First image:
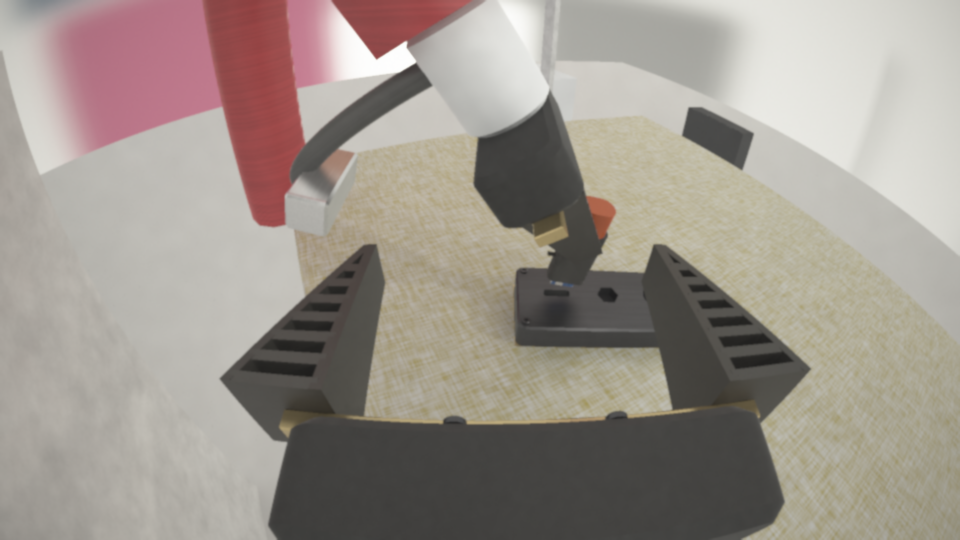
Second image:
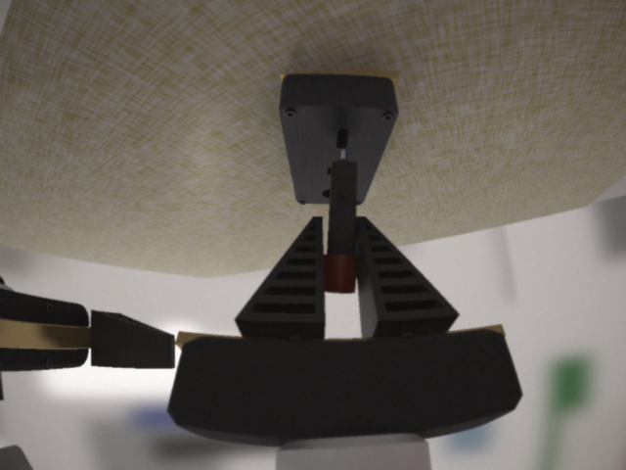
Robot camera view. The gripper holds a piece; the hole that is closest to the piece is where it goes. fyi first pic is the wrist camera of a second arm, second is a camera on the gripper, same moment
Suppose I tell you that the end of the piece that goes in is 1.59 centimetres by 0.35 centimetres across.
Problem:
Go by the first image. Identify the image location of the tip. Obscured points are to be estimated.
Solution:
(561, 283)
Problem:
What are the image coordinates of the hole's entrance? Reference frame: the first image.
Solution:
(556, 293)
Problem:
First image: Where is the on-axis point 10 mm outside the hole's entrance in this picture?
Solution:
(558, 283)
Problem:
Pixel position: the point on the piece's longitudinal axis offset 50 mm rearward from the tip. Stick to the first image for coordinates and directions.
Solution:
(588, 228)
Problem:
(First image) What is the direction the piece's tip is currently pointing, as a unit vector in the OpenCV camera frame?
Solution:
[-0.18, 0.66, 0.73]
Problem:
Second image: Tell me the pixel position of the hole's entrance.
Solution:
(342, 139)
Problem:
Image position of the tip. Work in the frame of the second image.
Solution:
(343, 155)
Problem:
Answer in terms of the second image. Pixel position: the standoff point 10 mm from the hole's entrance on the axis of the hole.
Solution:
(343, 155)
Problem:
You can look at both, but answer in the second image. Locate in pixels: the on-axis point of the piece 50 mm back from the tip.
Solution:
(339, 255)
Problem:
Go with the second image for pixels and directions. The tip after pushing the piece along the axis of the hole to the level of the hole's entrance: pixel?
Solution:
(343, 141)
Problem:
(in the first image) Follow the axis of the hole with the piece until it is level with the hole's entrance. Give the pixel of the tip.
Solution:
(559, 292)
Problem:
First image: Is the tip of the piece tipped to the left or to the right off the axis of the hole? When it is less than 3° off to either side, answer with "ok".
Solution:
left
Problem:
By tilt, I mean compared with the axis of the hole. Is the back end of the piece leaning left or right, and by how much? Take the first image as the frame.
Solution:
Right, 9.5°
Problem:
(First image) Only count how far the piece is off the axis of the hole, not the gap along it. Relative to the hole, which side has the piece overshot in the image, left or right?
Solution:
Right
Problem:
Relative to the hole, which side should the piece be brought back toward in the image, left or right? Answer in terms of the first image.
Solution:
Left
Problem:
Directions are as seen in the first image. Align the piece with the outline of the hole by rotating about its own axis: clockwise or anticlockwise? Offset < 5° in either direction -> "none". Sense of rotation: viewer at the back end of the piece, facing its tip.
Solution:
none
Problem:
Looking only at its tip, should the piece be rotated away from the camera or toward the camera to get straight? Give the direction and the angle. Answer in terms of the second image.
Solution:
Away from the camera, 9.1°
